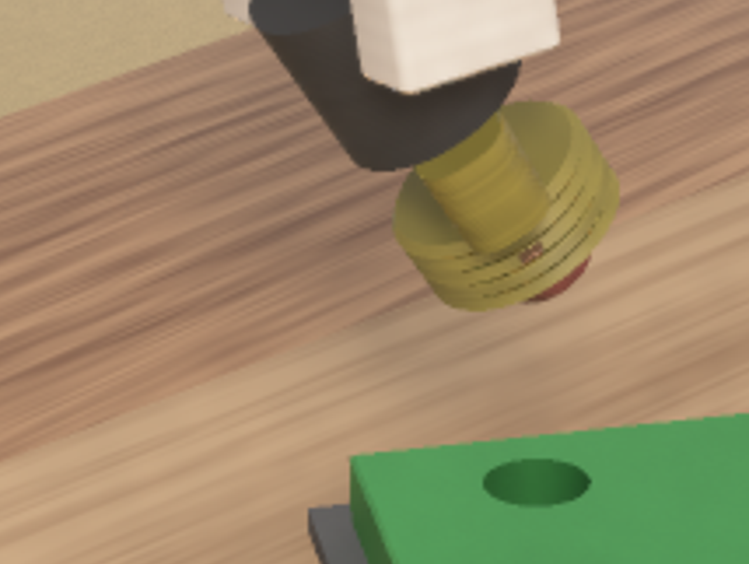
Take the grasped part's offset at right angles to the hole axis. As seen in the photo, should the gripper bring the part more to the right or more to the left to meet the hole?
It should bring it more to the left.

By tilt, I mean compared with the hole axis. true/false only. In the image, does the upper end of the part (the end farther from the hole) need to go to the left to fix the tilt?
false

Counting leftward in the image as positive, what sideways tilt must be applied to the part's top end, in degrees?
-28°

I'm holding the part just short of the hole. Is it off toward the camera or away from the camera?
It's off toward the camera.

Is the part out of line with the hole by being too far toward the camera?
Yes

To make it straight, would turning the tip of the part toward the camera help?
Yes

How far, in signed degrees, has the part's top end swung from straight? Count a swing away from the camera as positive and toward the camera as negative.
-17°
